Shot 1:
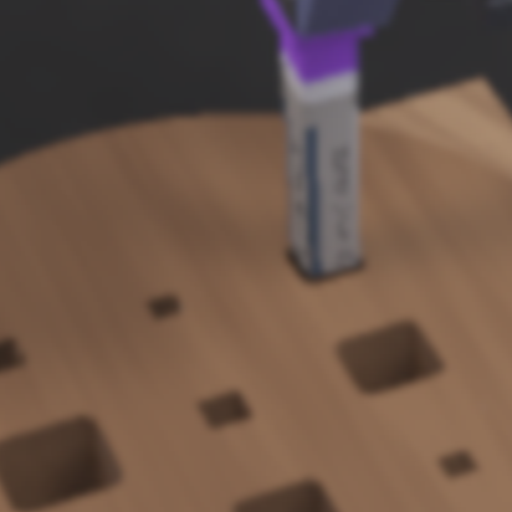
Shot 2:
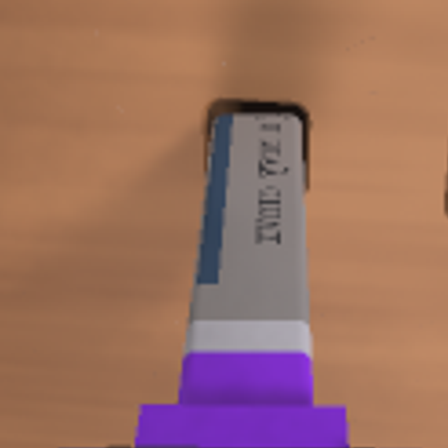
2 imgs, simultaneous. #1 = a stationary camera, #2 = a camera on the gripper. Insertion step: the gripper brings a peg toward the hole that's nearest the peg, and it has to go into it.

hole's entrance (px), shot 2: (256, 150)
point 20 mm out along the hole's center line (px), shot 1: (316, 171)

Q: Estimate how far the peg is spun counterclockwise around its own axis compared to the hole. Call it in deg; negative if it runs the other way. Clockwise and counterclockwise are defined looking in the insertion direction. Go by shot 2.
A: -0.2
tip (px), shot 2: (257, 157)
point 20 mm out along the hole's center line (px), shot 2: (227, 232)
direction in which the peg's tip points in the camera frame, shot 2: [0.01, -0.59, 0.81]
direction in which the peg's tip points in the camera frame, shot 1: [-0.09, 0.65, 0.75]
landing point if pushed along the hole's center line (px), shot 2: (259, 150)
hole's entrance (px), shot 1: (324, 257)
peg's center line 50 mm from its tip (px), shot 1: (318, 46)
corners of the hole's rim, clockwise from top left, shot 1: (283, 248), (342, 230), (366, 267), (306, 285)

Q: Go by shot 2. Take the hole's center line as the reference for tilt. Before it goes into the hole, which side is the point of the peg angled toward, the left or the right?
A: It's angled toward the left.

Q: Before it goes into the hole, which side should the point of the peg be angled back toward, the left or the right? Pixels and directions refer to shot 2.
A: It should be angled back toward the right.
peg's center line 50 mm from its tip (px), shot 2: (246, 424)
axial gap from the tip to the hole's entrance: 2 mm
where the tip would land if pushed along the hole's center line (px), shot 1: (326, 258)
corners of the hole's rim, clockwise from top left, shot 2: (206, 101), (306, 106), (304, 198), (209, 192)
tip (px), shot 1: (325, 250)
